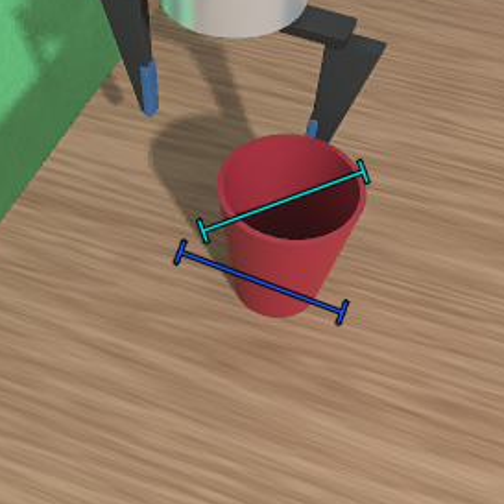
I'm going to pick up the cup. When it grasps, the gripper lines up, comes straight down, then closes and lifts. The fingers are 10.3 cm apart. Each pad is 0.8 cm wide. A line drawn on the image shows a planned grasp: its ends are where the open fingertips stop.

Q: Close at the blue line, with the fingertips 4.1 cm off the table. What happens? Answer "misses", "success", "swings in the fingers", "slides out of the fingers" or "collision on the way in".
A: slides out of the fingers
